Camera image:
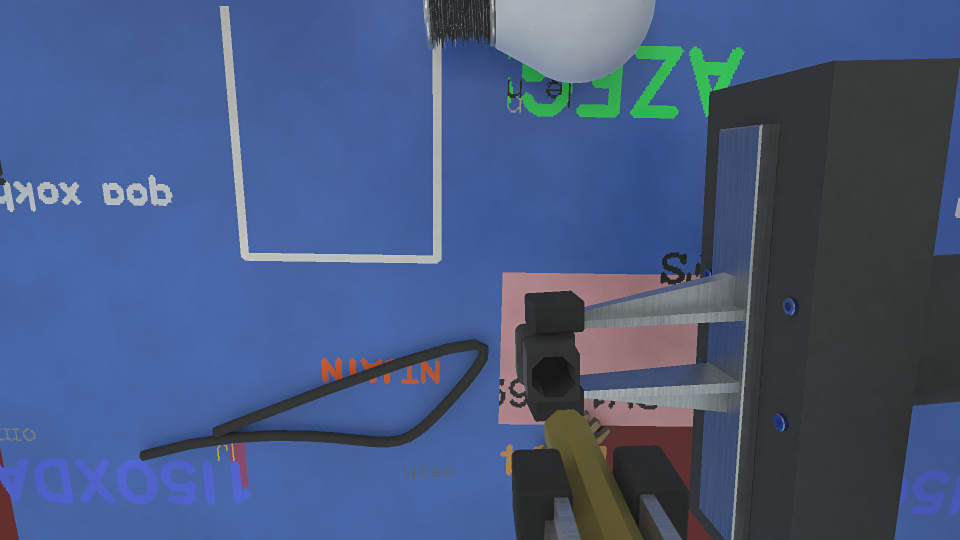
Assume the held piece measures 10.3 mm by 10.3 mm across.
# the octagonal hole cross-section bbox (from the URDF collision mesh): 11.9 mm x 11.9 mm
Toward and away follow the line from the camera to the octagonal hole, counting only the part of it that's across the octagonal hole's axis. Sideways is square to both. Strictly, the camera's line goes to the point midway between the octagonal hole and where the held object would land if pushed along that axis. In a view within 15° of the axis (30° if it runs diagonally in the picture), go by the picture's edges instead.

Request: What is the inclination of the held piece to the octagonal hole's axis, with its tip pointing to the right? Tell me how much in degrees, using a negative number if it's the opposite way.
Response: -1
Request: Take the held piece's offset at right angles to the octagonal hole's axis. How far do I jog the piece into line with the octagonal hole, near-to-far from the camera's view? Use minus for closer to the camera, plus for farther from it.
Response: -5.3 mm
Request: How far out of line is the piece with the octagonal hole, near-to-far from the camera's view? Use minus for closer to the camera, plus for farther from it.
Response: +5.3 mm
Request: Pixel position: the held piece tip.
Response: [565, 429]
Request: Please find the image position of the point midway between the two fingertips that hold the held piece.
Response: [586, 478]
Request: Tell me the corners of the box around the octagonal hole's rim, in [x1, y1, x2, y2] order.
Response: [531, 356, 575, 397]
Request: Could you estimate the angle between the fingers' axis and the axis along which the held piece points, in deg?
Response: 1 degree
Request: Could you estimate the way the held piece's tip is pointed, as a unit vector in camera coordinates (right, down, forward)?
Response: [-0.01, -0.20, 0.98]
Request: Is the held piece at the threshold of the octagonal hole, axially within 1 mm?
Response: No
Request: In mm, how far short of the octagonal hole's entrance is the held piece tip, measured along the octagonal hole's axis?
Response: 19.4 mm
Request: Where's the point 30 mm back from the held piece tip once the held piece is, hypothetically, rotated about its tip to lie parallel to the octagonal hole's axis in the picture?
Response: [592, 505]
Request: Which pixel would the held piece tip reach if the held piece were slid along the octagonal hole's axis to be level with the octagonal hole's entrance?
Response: [554, 396]
